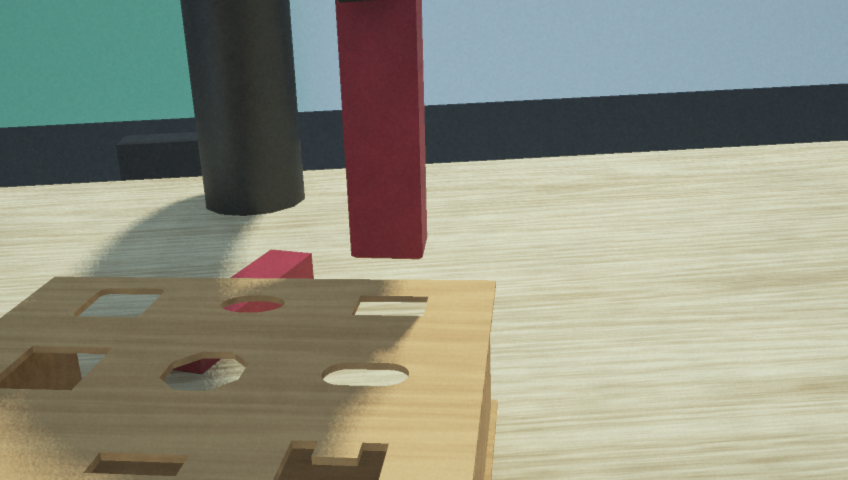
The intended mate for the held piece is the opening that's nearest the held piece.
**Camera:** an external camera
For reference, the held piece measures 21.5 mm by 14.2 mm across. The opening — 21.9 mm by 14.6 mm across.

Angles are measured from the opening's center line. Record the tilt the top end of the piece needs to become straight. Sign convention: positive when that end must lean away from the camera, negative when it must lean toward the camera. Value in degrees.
5°

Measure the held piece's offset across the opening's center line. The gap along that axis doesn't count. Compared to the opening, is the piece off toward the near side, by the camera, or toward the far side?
Toward the far side, 1 mm.

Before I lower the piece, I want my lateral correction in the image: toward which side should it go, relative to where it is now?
The left.

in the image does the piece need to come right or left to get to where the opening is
left

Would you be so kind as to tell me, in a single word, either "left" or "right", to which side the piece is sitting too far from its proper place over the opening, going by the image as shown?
right
